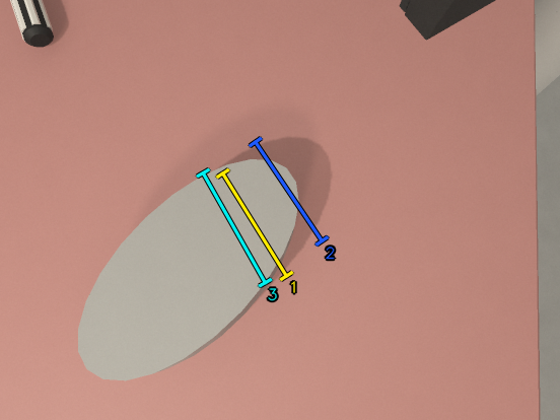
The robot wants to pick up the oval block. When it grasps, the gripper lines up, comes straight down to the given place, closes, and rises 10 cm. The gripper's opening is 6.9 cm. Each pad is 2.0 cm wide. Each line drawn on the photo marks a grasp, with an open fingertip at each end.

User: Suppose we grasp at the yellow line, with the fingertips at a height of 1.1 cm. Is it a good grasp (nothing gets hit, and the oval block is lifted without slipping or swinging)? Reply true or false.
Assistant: true
